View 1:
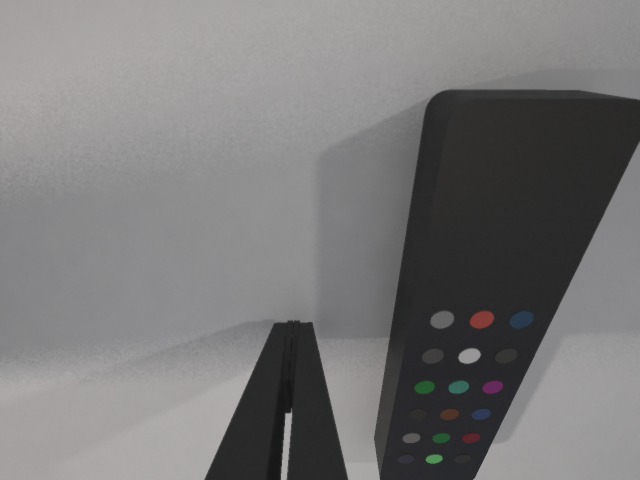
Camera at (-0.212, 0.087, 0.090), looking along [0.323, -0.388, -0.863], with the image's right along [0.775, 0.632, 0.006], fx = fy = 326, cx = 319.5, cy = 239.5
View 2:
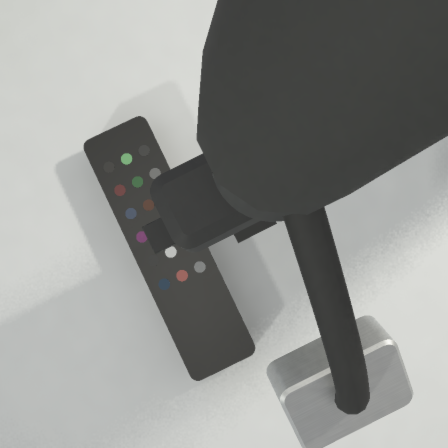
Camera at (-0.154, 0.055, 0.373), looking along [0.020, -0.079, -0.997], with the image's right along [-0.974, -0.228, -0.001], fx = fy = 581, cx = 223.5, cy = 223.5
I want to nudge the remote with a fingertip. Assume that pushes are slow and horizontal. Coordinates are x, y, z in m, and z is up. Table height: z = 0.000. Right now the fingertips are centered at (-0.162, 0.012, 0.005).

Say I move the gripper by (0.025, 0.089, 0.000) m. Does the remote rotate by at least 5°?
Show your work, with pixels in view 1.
The push goes from (294, 336) to (554, 201).
In view 1, it goes mostly right.
The center of mass is at (456, 343). Projected to the push's height, it's at (453, 336).
The push's line passes above the center of mass.
Pushing right, above the center of mass, turns it clockwise.
Answer: Yes.

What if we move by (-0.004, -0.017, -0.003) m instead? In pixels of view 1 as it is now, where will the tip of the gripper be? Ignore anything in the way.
(260, 349)
